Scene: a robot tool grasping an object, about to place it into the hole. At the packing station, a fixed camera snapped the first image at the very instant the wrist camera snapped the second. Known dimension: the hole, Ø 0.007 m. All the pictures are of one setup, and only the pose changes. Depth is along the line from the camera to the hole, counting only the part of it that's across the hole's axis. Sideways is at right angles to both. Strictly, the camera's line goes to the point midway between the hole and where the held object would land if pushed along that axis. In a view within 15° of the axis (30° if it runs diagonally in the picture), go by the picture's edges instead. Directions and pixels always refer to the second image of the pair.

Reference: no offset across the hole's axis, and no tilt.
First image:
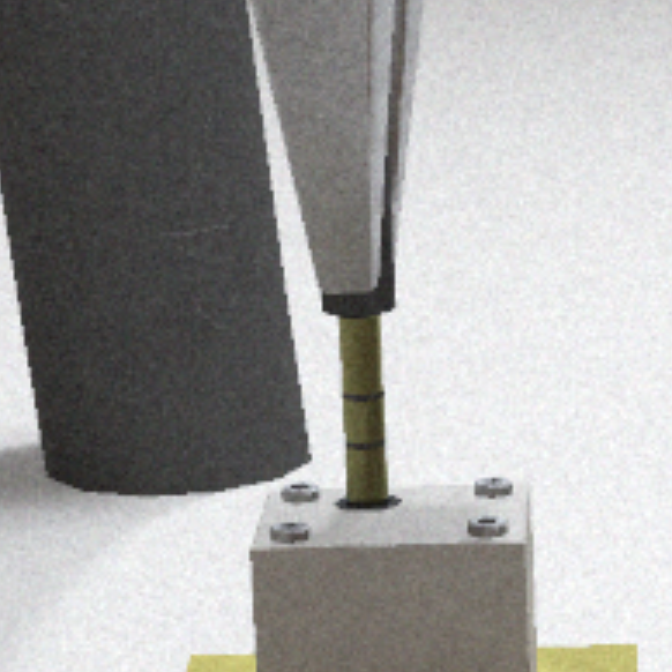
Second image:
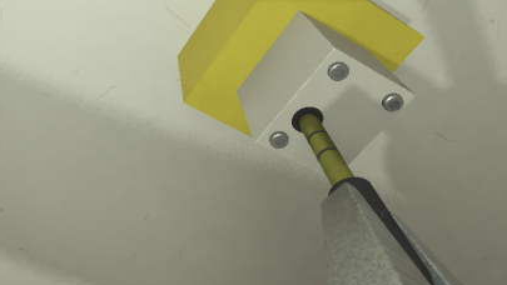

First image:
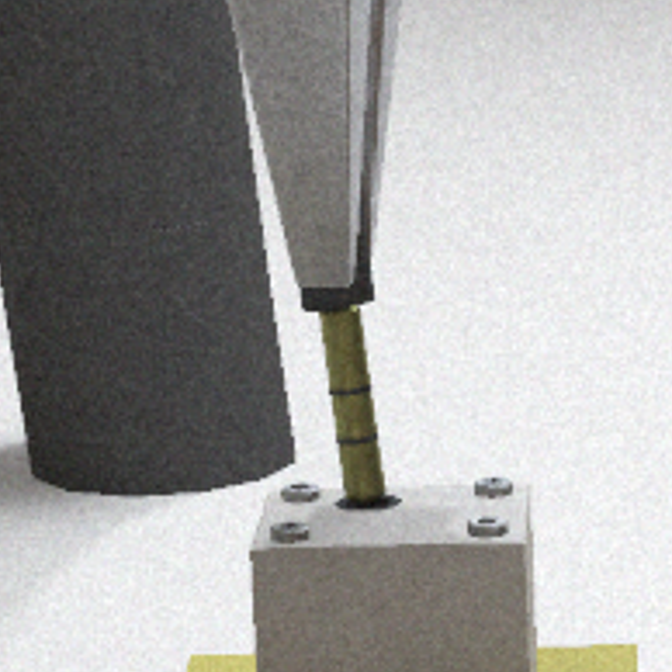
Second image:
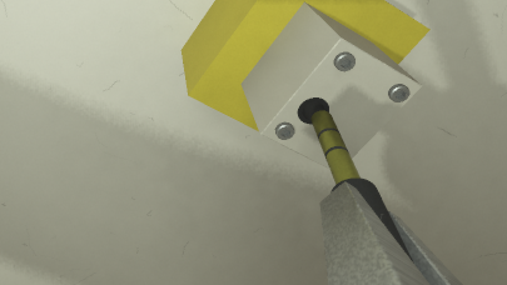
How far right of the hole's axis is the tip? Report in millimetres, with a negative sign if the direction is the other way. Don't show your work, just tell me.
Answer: 0.9
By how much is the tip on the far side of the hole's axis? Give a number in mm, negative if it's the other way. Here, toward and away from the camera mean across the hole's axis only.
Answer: 2.2

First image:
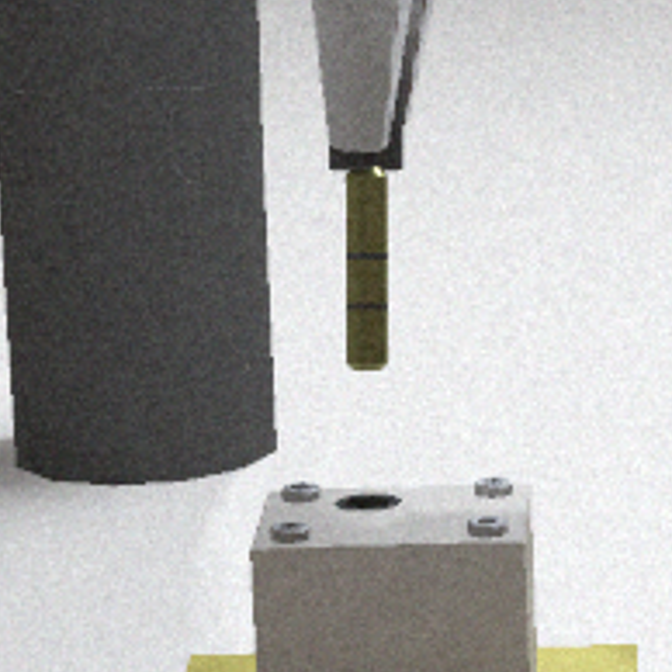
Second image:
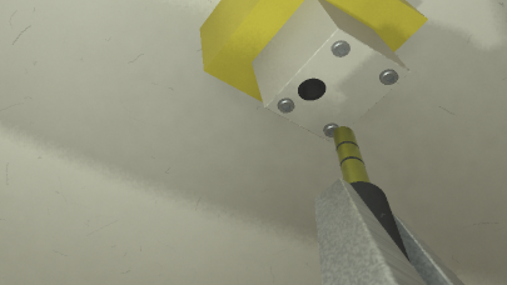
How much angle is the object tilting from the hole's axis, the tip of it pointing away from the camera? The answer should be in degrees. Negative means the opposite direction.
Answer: 14
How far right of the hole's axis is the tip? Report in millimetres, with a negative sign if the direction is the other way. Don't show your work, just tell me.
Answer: 2.8
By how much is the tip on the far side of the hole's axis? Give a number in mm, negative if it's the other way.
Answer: 2.7

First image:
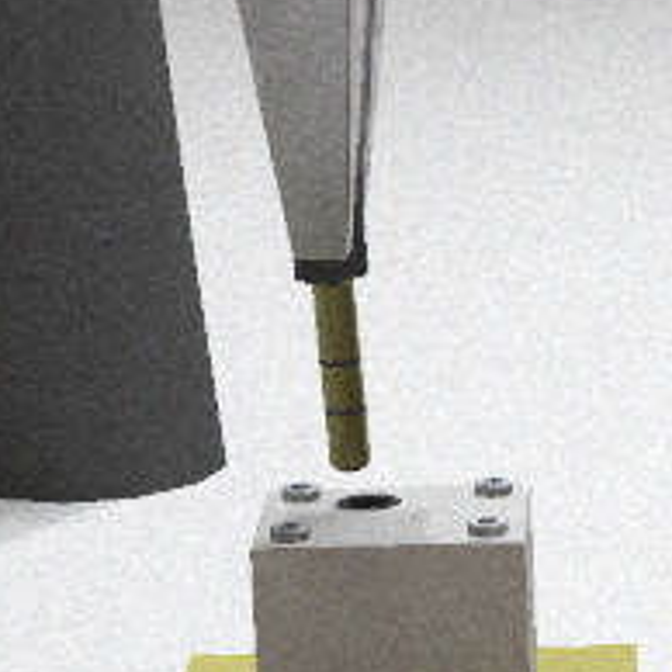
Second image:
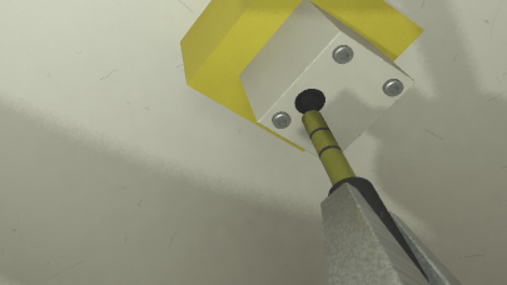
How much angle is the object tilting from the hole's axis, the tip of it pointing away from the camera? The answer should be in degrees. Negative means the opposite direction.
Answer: -1
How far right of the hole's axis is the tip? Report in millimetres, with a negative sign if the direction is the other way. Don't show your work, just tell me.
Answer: -2.2
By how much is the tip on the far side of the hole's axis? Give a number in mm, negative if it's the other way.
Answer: 0.7

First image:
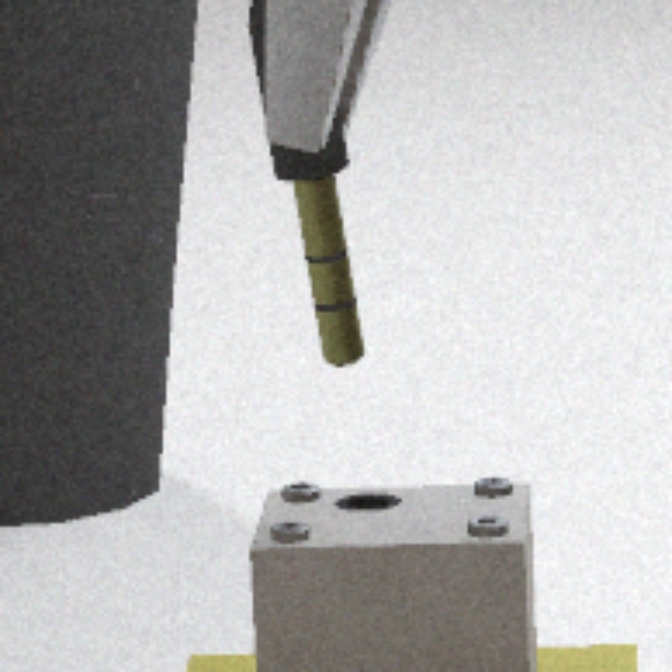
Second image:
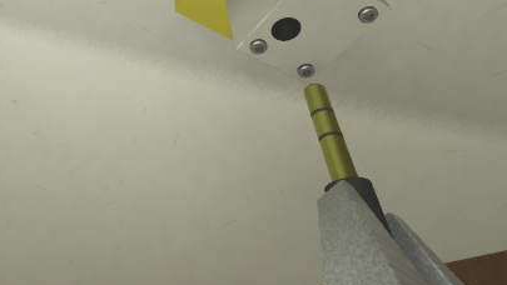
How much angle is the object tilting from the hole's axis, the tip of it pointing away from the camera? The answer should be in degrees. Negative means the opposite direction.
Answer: -8
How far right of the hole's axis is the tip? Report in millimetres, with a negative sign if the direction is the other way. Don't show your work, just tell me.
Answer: 1.0
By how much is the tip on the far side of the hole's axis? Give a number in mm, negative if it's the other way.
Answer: 5.4
